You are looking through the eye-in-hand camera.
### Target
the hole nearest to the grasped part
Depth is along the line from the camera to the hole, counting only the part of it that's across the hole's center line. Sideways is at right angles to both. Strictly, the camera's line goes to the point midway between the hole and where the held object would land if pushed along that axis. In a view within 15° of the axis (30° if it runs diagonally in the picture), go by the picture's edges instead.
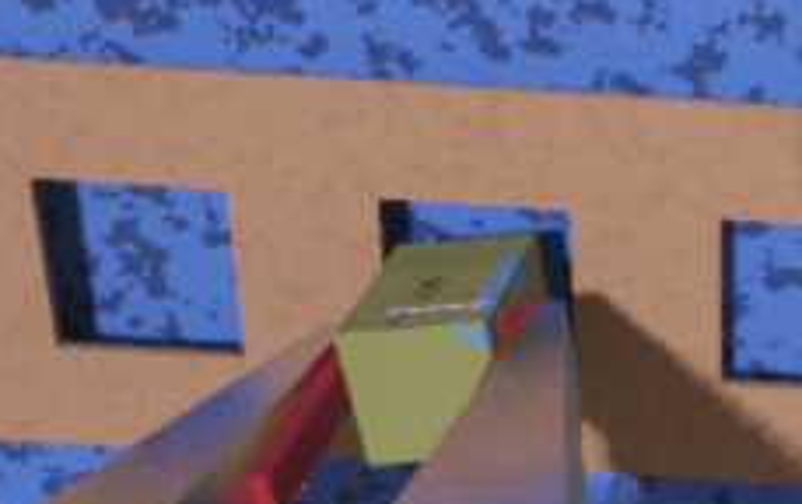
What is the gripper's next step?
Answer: Roll the grasped part 9.2 degrees clockwise, as seen from its rear end. Then push it straight in.
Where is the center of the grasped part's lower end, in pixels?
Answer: (481, 299)
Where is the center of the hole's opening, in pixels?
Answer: (478, 289)
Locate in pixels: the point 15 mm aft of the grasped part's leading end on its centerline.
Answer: (445, 361)
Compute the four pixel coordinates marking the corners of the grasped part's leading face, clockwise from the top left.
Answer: (398, 244), (535, 232), (561, 353), (428, 365)
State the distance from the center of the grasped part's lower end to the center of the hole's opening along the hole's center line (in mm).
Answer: 1.4
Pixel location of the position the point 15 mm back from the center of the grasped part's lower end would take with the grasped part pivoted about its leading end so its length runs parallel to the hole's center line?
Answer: (445, 362)
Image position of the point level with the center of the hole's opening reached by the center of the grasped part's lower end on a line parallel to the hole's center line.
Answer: (484, 294)
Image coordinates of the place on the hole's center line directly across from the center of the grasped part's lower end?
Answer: (475, 295)
